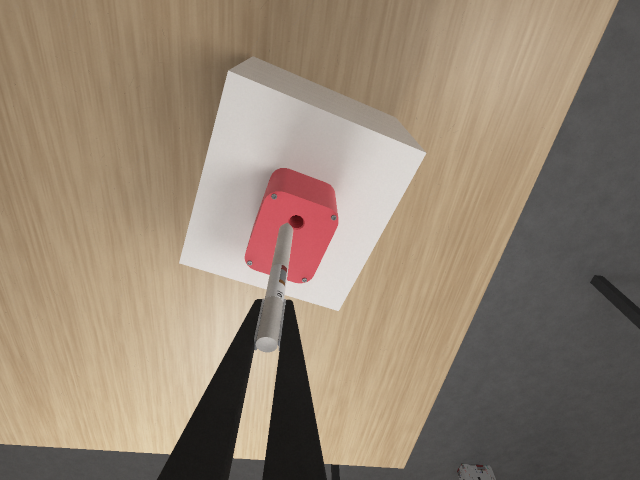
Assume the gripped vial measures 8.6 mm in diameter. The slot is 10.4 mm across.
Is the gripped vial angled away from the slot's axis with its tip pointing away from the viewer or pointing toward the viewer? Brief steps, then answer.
If it were straight, the gripped vial would be seen about 28° from end-on
It's seen about 30° from end-on
Its tail end leans 30 - 28 = 2° away from the viewer, so its tip points toward the viewer
Answer: toward

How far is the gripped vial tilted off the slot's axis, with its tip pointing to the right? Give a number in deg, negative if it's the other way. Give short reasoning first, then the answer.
Tip at (287, 224)
50 mm back along its center line: (278, 273)
If it were straight, that would be at (281, 271)
The difference has a component of 2.2 px to the left
At about 2.03 px/mm, that's 2.2 / 2.03 = 1.1 mm
Its tail end leans asin(1.1 / 50) = 1° that way, so its tip points to the right
Answer: 1

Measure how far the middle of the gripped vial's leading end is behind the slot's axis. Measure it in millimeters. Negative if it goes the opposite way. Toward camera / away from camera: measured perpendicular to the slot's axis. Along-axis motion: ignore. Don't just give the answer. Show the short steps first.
Tip at (287, 224), slot at (296, 222)
Gap along the axis ≈ 32.2 mm
Pushed straight in, it lands at (290, 202)
Its miss has a component of 19.4 px toward the viewer
Scale that way ≈ 1.29 px/mm
Offset = 19.4 / 1.29 = 15.0 mm
Answer: -15.0
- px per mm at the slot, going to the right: 1.4
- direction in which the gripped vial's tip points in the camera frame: [0.01, -0.53, 0.85]
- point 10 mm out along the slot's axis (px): (295, 229)
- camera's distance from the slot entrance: 26.4 cm
